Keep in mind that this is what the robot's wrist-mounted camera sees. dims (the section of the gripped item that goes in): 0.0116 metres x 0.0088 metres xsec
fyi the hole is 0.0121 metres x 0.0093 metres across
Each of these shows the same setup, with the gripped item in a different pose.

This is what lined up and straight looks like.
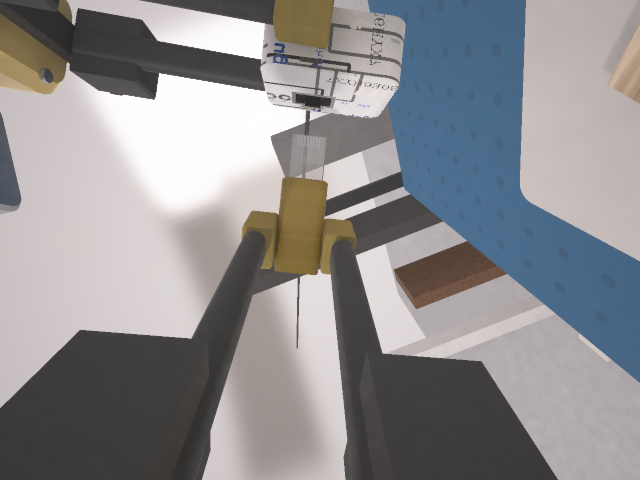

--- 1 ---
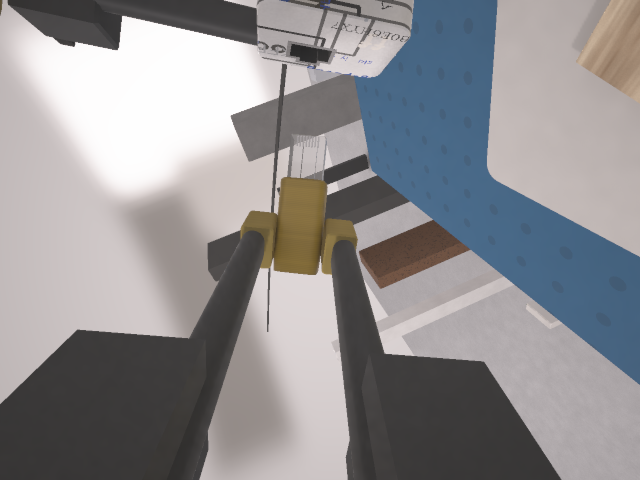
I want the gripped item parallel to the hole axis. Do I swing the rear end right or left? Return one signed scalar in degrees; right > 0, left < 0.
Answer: 1

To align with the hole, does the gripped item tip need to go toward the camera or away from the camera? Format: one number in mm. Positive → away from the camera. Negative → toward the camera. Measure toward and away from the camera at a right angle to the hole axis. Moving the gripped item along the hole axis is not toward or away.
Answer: -10.1

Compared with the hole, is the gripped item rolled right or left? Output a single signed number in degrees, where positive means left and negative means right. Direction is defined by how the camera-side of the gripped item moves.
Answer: 14

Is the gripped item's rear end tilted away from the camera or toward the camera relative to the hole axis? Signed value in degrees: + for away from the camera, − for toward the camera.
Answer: -2

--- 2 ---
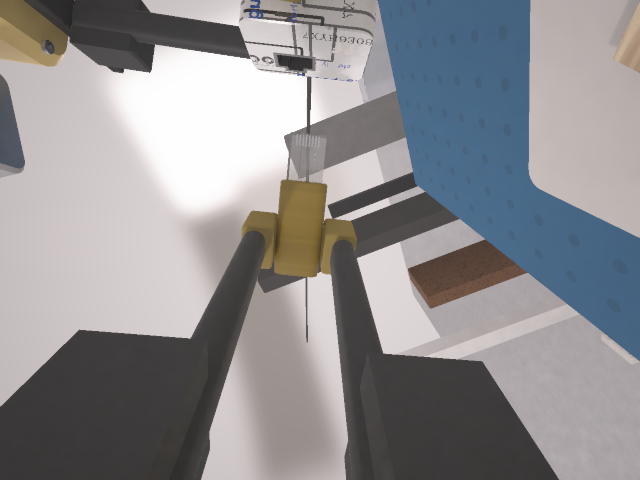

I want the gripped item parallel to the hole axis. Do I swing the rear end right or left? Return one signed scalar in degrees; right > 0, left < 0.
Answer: -1

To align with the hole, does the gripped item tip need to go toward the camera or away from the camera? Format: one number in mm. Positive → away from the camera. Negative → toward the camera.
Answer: 9.0

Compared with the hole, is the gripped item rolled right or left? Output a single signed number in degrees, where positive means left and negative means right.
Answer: 0

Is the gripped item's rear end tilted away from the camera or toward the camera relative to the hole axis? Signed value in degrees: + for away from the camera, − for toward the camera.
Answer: 8
